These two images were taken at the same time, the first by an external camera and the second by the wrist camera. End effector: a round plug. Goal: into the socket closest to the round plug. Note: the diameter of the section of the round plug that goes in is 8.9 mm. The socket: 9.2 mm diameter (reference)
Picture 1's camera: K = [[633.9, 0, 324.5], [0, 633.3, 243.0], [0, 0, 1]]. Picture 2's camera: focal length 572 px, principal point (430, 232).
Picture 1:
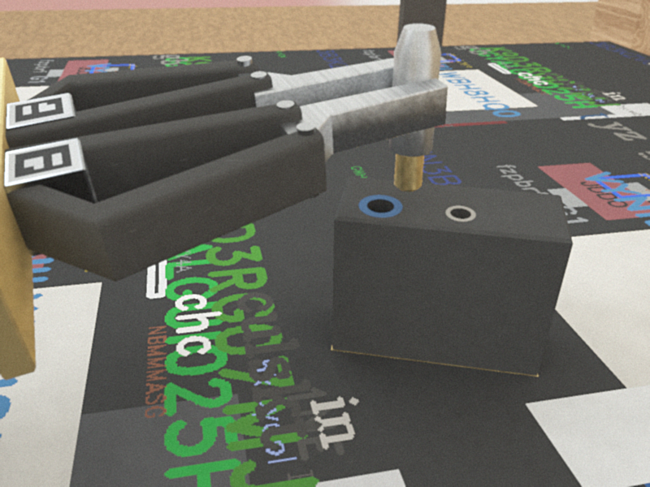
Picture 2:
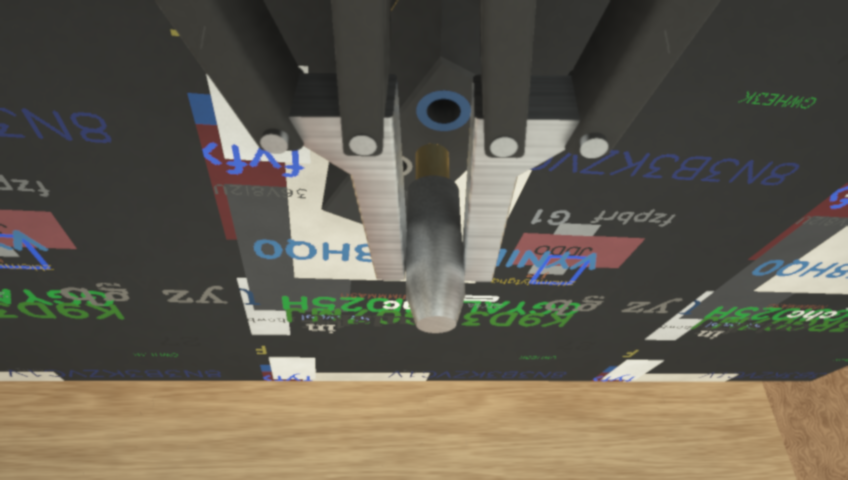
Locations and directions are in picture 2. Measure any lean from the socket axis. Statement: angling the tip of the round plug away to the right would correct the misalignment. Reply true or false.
true
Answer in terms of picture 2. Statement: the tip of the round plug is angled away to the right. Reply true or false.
false
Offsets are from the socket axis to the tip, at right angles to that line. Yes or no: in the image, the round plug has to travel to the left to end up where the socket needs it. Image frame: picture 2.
No
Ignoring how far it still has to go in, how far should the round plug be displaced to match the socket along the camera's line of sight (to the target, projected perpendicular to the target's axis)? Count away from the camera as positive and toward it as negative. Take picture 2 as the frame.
-8.0 mm
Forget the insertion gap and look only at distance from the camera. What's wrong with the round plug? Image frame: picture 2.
Too far from the camera.
